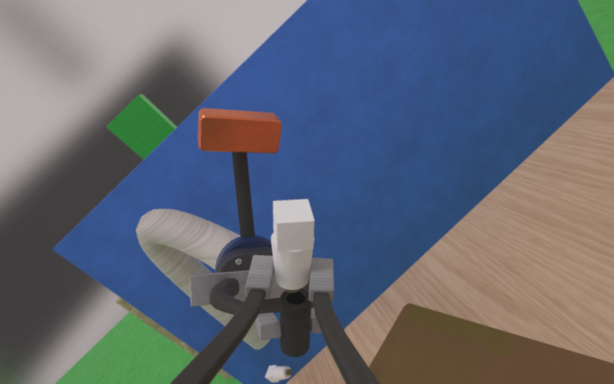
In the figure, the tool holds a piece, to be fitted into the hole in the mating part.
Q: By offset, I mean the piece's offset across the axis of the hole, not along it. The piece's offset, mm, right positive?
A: -1.9 mm
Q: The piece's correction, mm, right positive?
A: 1.9 mm
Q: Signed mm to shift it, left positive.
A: -1.9 mm
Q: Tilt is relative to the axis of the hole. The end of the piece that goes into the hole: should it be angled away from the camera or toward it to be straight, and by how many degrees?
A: Toward the camera, 3°
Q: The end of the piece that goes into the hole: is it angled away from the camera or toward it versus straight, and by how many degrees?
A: Away from the camera, 3°
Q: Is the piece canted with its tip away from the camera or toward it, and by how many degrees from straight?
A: Tip away from the camera, 3°
